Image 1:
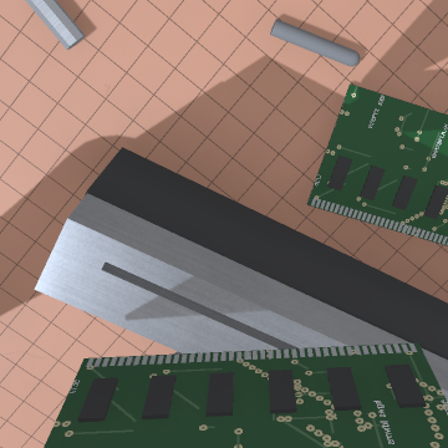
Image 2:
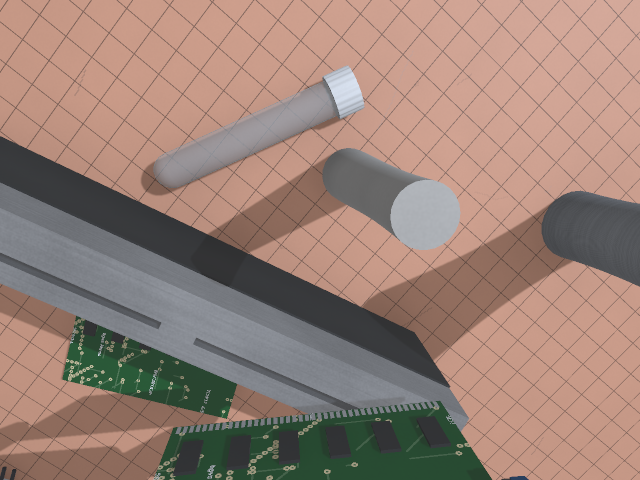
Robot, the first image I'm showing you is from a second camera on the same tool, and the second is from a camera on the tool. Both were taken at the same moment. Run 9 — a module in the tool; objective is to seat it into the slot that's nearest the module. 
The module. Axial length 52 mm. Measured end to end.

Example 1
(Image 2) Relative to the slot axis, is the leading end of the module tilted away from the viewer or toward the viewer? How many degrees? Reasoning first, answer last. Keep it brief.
Leading end at [309, 415]
20 mm back along its center line: [314, 455]
If it were straight, that would be at [312, 456]
The difference has a component of 1.4 px toward the viewer
At about 3.12 px/mm, that's 1.4 / 3.12 = 0.4 mm
Its back end leans asin(0.4 / 20) = 1° that way, so its leading end points away from the viewer
Final answer: Away, 1°

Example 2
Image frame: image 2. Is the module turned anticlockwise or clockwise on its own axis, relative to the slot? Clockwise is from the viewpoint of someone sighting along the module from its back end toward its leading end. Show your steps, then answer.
Across its leading end, its midline runs from [180, 428] to [433, 403]
Matched to the slot, that would run from [191, 366] to [418, 460]
So it's rolled about 30° anticlockwise
Final answer: Anticlockwise

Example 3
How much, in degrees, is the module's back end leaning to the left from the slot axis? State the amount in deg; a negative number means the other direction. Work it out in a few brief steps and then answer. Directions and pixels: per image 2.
Leading end at [309, 415]
20 mm back along its center line: [314, 455]
If it were straight, that would be at [312, 456]
The difference has a component of 2.0 px to the right
At about 3.58 px/mm, that's 2.0 / 3.58 = 0.6 mm
Its back end leans asin(0.6 / 20) = 2° that way, so its leading end points to the left
Final answer: -2

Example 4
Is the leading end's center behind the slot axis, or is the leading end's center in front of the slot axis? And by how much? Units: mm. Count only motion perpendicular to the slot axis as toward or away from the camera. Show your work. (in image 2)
Image 2: leading end at [309, 415], slot at [310, 391]
Image 1: leading end at [250, 352], slot at [246, 329]
Let g be the gap along the axis, d the offset away from image 2's camera, and s the offset to the right in image 2
s ≈ -0.8 mm
In image 2 it looks 7.5 mm out along the axis: 0.5 g + 0.87 d = 7.5
In image 1 it looks 5.7 mm out along the axis: 0.52 g - 0.85 d + 0.02 s = 5.7
Solving: g = 12.9 mm, d = 1.2 mm
Final answer: Behind, 1.2 mm
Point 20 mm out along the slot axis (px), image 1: [248, 373]
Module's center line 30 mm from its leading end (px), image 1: [251, 439]
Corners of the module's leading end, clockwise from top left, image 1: [92, 357], [410, 342], [410, 348], [93, 362]
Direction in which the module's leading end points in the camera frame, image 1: [0.00, -0.27, 0.96]
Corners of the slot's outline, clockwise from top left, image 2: [199, 338], [416, 433], [412, 439], [195, 345]
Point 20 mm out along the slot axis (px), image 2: [313, 425]
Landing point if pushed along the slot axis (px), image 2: [308, 394]
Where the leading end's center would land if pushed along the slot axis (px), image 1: [249, 325]
